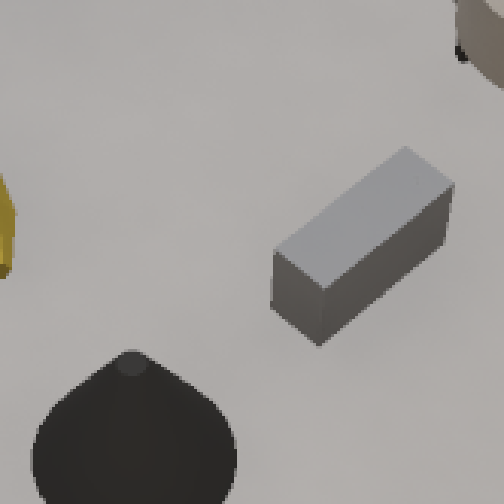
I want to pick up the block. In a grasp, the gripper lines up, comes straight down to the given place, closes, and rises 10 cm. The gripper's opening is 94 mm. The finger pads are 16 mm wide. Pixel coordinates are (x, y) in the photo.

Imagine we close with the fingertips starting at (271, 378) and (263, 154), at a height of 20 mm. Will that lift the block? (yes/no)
no
